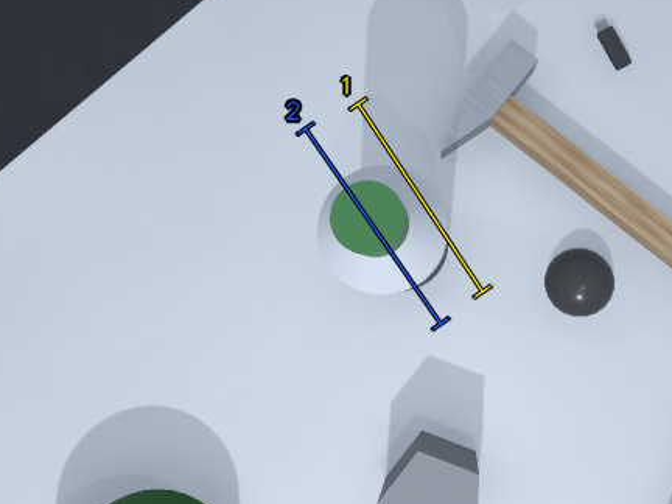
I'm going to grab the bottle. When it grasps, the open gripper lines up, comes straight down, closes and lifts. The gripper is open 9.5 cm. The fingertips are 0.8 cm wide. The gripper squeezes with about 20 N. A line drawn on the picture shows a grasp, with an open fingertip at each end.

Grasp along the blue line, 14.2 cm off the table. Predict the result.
It's held firmly, and lifts cleanly.
